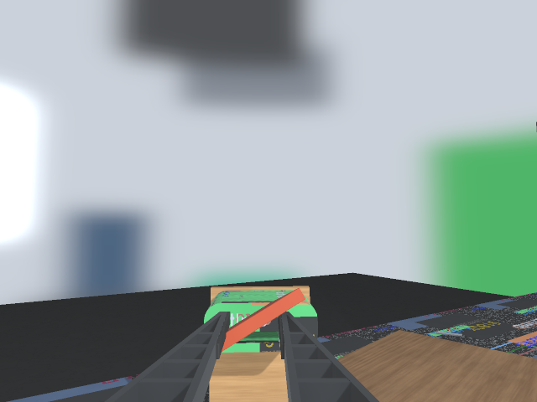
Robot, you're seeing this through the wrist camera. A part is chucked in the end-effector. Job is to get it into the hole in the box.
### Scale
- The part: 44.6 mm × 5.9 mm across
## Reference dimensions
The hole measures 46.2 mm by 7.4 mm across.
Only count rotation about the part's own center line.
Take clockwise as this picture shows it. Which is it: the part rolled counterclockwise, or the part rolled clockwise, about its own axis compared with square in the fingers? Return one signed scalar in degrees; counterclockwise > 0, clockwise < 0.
31
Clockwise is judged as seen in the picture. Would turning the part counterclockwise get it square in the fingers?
no
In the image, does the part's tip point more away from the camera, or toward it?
away
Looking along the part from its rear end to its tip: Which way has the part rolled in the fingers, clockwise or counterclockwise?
counterclockwise
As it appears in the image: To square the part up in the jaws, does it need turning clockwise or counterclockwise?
clockwise
